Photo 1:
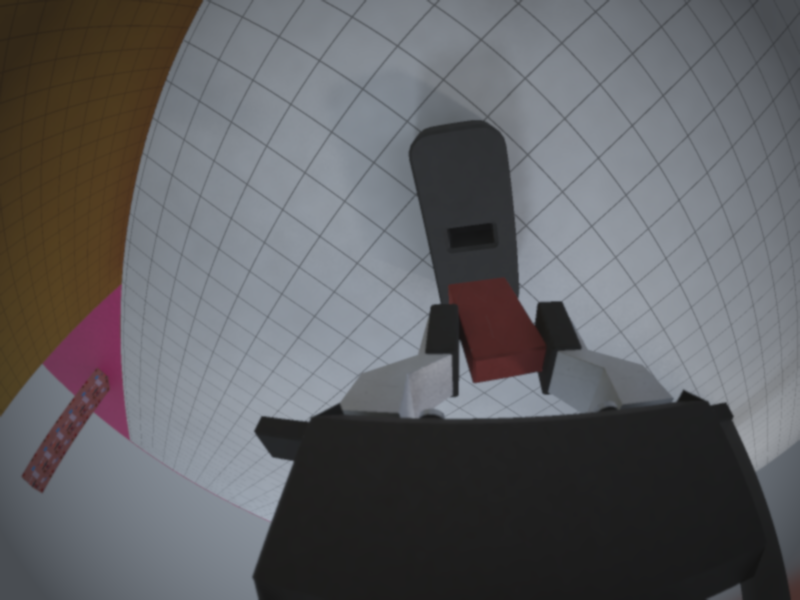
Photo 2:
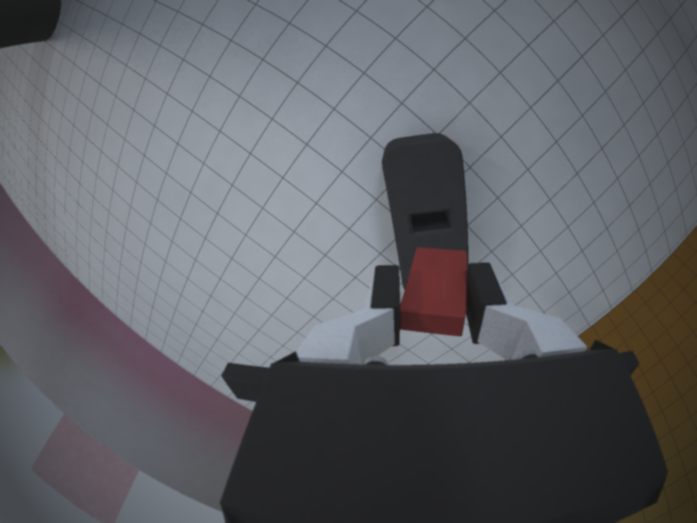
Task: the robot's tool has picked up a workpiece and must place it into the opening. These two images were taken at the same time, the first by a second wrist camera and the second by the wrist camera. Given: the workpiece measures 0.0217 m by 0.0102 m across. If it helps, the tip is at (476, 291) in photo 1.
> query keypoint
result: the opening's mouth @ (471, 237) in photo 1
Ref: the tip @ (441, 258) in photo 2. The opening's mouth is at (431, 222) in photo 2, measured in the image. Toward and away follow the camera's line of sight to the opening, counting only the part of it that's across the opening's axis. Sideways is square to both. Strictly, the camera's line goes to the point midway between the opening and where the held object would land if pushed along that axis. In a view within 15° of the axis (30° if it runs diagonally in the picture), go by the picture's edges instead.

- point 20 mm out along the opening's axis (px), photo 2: (435, 238)
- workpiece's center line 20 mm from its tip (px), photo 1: (491, 323)
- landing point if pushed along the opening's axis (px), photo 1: (471, 242)
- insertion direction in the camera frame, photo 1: [0.12, -0.59, 0.80]
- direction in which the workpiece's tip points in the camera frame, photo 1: [-0.06, -0.55, 0.83]
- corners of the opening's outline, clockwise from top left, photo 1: (446, 230), (492, 223), (495, 244), (450, 250)
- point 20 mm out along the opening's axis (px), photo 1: (473, 256)
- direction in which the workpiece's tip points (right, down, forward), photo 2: [0.32, -0.55, 0.77]
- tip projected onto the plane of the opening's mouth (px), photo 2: (431, 218)
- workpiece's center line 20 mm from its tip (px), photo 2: (437, 286)

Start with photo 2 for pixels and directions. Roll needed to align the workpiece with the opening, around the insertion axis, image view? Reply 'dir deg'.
ccw 6
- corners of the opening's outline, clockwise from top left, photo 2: (410, 216), (449, 211), (451, 229), (413, 233)

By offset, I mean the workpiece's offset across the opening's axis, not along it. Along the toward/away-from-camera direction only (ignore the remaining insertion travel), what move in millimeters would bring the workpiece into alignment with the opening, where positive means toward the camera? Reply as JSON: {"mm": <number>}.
{"mm": -2}

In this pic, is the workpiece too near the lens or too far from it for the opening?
Too near

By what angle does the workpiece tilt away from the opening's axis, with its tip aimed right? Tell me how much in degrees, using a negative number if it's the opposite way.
11
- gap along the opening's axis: 44 mm
